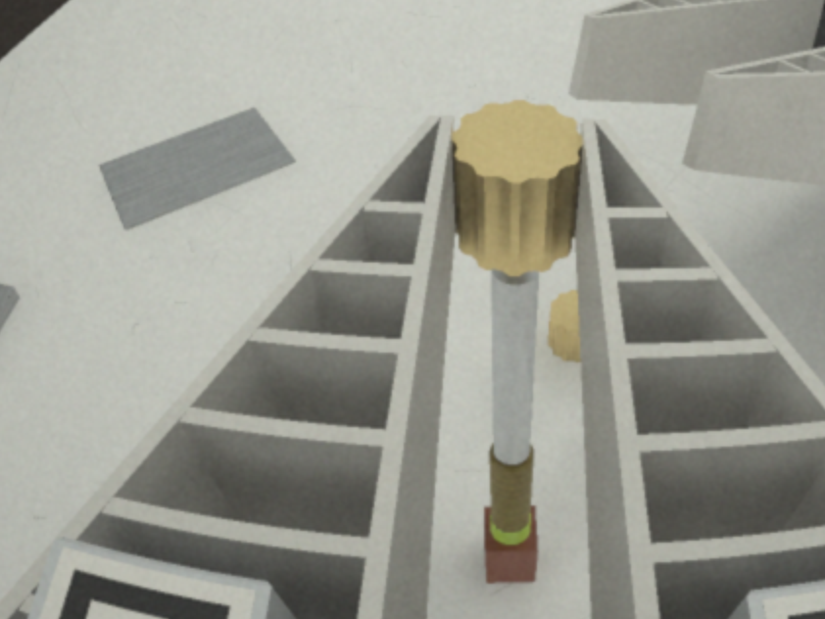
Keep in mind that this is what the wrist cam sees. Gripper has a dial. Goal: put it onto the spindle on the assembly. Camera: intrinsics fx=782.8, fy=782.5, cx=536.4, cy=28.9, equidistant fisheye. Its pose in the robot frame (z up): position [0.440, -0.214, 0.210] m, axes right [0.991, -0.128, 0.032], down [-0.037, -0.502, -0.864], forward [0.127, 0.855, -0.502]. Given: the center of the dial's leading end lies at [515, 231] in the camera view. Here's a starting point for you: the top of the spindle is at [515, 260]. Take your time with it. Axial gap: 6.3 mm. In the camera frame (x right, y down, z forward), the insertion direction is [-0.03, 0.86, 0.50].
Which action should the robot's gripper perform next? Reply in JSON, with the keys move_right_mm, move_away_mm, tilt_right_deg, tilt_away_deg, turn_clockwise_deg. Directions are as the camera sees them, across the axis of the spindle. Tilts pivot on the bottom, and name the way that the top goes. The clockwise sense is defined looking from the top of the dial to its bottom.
{"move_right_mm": 0.0, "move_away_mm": 0.0, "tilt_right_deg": 0, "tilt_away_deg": 0, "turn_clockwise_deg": 0}
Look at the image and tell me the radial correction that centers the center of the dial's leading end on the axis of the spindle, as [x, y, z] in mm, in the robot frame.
[0.0, 0.0, 0.0]
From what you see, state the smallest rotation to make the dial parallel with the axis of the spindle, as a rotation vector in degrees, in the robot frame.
[0, 0, 0]
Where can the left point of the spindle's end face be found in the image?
[500, 260]
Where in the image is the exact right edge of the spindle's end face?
[530, 261]
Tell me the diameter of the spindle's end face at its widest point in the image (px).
31 px
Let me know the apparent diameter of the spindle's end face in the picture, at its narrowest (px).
22 px
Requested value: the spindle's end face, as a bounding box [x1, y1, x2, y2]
[500, 250, 530, 272]
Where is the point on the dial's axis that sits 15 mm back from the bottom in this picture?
[517, 150]
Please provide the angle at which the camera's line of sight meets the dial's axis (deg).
45°
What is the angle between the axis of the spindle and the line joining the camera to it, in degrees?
43°
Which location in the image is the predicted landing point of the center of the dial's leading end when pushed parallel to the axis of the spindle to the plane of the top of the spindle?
[515, 260]
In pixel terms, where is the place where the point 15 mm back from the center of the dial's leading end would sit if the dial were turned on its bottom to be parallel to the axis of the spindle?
[517, 150]
